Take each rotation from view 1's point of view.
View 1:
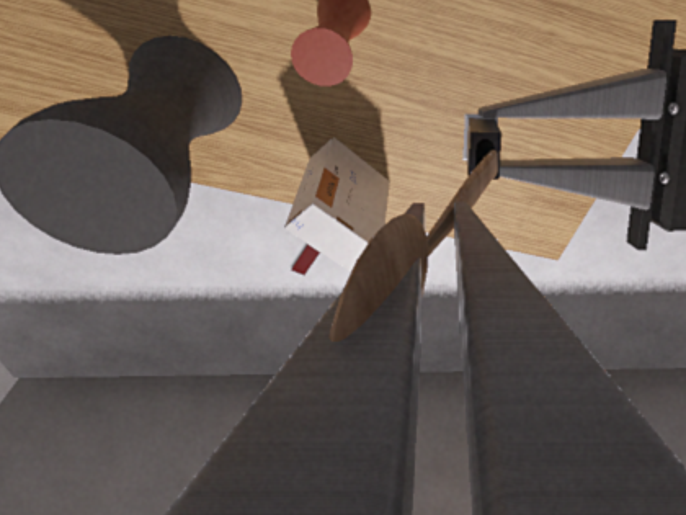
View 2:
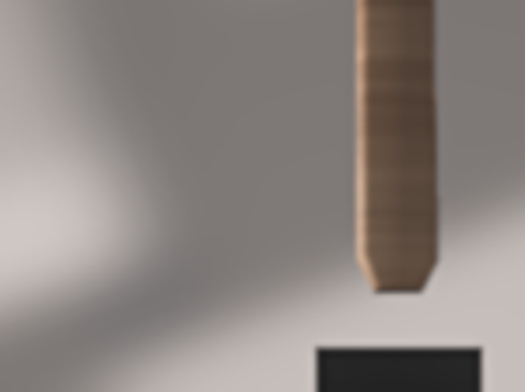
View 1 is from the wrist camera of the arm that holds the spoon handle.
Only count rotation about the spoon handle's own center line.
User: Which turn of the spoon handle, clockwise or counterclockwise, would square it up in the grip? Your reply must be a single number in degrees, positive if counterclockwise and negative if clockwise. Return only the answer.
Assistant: 0.1
